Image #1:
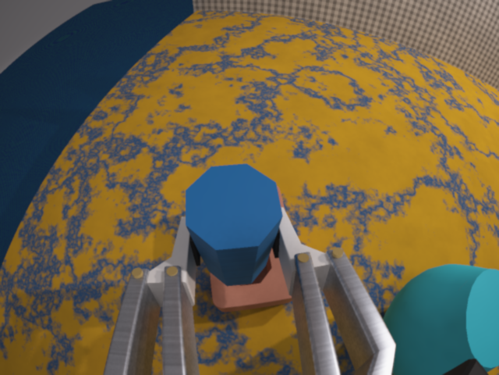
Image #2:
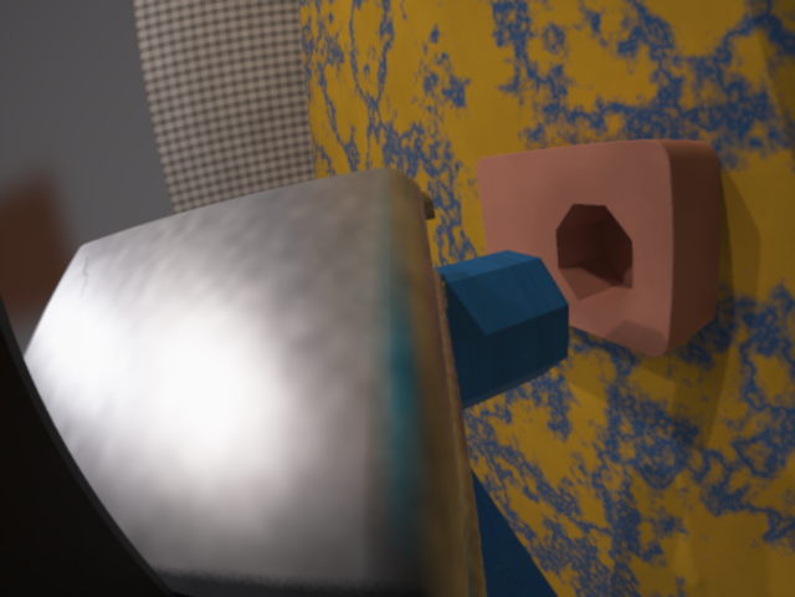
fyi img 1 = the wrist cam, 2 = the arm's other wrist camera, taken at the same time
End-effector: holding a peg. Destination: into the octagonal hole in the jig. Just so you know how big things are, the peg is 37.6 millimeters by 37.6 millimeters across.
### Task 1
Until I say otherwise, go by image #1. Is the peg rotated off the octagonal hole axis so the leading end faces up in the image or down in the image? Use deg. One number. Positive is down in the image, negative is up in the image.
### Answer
0
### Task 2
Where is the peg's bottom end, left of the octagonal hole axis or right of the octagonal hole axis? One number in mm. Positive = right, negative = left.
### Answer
-7.7
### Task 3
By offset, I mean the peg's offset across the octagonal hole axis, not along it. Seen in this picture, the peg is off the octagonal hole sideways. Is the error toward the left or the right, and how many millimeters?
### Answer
Toward the left, 7.7 mm
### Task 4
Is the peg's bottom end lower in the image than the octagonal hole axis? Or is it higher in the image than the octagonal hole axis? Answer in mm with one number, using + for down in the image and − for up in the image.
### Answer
8.2
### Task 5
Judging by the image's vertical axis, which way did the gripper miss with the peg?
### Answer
Down
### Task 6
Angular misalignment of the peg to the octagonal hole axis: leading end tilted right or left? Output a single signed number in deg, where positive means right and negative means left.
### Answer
-1
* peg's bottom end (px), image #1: (236, 257)
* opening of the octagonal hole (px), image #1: (247, 262)
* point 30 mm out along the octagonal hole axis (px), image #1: (247, 250)
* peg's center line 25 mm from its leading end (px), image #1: (235, 245)
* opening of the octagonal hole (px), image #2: (591, 256)
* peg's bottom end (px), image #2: (526, 312)
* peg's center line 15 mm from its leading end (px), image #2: (486, 326)
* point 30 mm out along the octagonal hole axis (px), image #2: (532, 274)
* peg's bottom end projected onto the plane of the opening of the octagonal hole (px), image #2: (606, 282)
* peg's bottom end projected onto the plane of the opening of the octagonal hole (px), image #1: (237, 271)
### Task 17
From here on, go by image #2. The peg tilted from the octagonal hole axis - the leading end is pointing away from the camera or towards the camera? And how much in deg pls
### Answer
1° away
